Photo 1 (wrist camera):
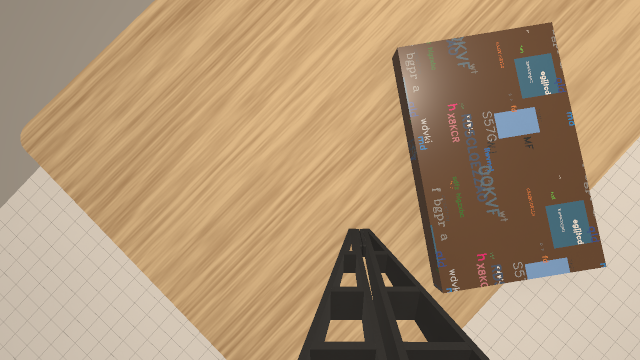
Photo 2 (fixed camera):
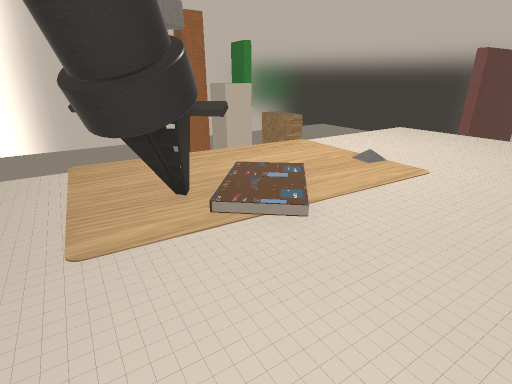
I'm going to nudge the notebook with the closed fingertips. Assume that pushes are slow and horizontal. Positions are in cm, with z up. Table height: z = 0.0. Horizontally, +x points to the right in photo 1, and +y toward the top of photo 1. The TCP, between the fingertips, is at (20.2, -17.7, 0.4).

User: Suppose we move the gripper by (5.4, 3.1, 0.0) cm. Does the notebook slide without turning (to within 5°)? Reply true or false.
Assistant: true
